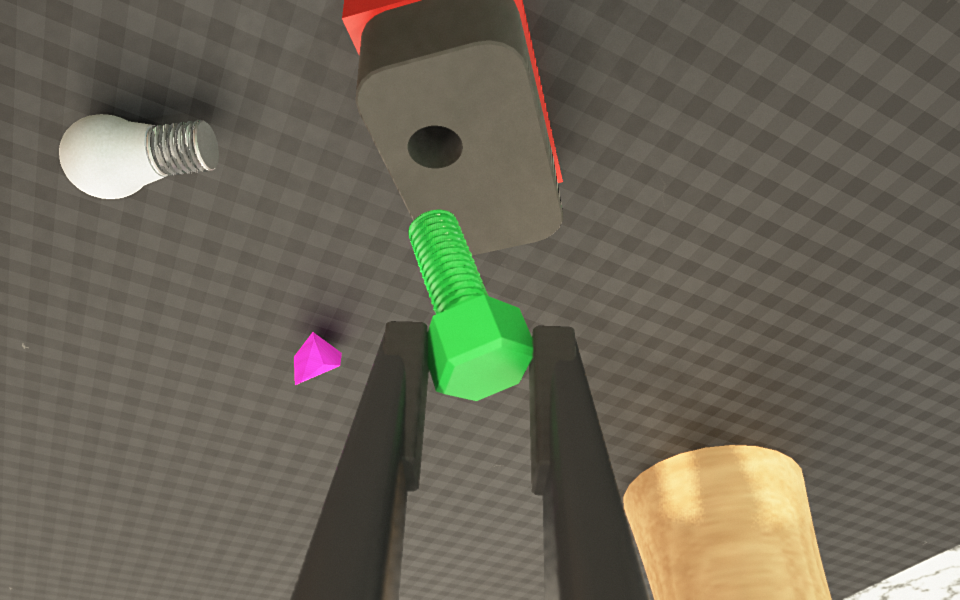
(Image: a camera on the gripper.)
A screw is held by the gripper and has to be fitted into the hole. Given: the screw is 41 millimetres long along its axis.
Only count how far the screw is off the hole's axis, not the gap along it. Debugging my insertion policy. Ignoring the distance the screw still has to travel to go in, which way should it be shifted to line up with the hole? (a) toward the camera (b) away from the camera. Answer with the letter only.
a
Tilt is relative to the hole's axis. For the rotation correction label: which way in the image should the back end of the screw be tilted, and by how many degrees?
Left, 15°
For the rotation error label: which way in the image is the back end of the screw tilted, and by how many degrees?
Right, 15°
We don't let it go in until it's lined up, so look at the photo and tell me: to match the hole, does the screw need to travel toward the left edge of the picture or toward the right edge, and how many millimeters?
Toward the right edge, 1.0 mm
